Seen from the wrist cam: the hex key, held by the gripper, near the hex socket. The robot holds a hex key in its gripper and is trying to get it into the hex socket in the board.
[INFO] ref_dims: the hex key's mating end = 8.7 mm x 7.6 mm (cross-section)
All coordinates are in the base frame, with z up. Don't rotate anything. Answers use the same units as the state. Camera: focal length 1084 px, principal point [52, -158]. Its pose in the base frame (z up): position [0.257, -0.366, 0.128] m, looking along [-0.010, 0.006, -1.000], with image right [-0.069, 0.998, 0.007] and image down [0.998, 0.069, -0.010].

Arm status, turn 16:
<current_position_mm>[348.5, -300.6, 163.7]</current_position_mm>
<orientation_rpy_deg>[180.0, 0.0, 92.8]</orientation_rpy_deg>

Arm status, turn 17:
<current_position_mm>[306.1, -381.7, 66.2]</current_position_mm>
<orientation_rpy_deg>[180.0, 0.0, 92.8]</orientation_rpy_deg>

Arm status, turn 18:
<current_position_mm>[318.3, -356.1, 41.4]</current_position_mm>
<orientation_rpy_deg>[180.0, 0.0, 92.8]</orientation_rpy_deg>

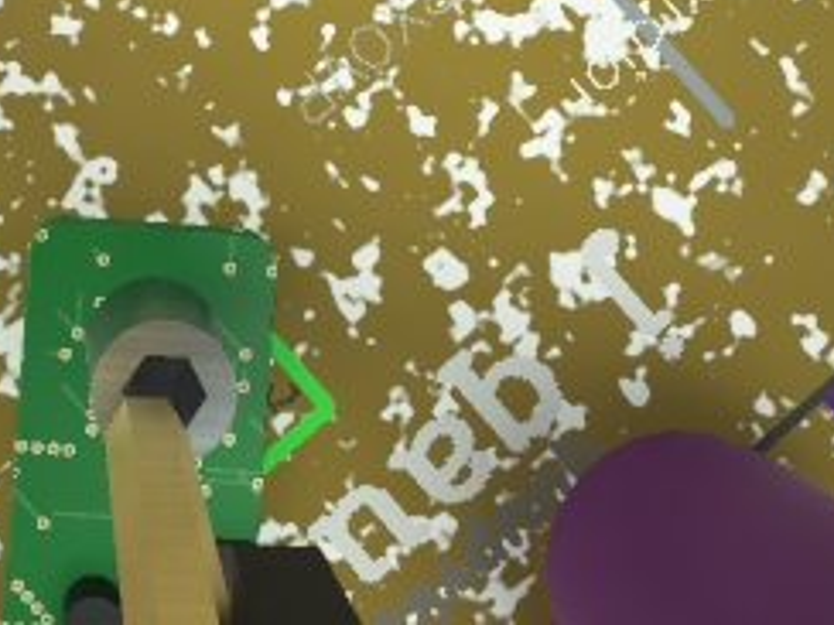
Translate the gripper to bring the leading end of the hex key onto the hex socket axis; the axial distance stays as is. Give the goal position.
[314.7, -354.3, 41.4]
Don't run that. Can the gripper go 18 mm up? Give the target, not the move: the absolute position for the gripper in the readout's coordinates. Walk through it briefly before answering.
Now at [318.3, -356.1, 41.4]
Move by [0.0, 0.0, 18.0]
x: 318.3 + 0.0 = 318.3
y: -356.1 + 0.0 = -356.1
z: 41.4 + 18.0 = 59.4
Answer: [318.3, -356.1, 59.4]
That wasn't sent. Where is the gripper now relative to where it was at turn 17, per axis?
[12.2, 25.6, -24.8]
